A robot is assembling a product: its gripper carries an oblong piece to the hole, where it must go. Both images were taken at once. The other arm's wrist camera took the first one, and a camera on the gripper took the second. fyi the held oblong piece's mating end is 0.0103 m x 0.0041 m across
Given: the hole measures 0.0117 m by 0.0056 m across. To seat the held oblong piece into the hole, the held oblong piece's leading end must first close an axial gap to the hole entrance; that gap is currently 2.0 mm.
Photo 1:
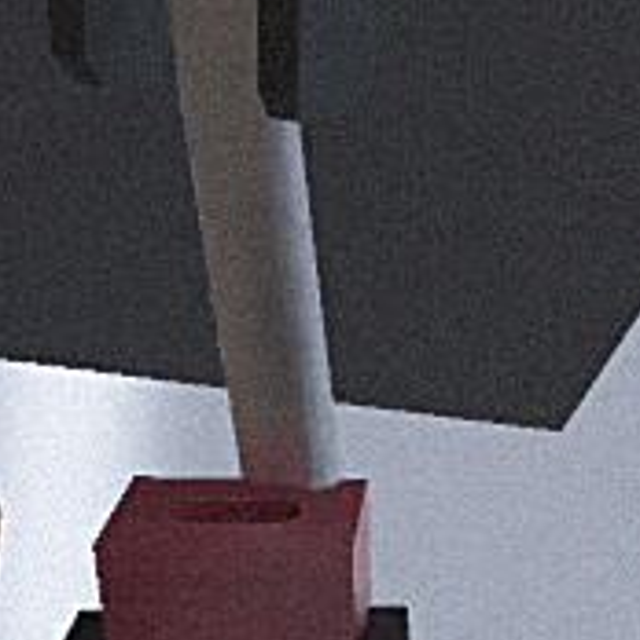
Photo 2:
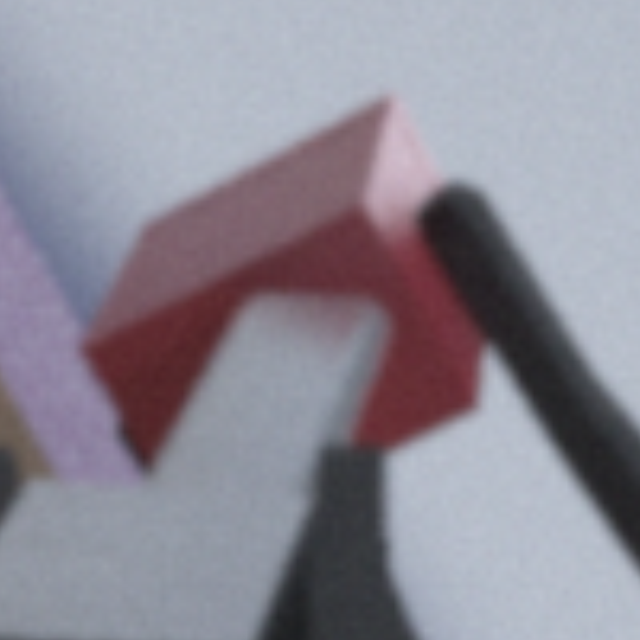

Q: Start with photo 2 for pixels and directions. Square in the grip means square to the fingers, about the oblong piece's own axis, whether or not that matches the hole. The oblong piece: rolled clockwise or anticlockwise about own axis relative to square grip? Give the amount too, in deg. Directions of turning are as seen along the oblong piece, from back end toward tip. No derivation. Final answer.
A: 0 deg
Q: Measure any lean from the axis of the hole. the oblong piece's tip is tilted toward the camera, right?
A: yes
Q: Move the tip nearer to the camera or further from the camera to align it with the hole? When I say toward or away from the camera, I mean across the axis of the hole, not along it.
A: further
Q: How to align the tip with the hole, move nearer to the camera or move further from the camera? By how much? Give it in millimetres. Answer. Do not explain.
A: further, 5.3 mm
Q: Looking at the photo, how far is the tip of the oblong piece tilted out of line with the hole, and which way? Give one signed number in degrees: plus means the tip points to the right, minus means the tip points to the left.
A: 3°
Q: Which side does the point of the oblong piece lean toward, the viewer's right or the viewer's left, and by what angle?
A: The viewer's right, 3°
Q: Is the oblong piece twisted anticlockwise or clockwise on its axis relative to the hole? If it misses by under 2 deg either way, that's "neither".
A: clockwise
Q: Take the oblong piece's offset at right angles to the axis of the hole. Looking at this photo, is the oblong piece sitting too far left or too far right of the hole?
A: It's sitting too far right.
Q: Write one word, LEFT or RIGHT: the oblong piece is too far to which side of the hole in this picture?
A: RIGHT
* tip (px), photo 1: (290, 478)
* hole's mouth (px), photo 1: (236, 510)
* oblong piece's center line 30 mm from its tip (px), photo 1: (239, 114)
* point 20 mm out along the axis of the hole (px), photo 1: (218, 279)
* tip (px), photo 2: (314, 324)
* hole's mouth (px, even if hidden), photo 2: (278, 380)
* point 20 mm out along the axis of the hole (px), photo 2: (243, 493)
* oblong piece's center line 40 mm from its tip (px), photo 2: (186, 596)
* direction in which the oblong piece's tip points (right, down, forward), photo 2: [0.12, -0.51, 0.85]
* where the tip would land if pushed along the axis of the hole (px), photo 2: (317, 314)
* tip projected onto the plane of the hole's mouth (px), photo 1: (292, 499)
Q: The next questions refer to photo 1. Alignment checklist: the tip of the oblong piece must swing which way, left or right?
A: left
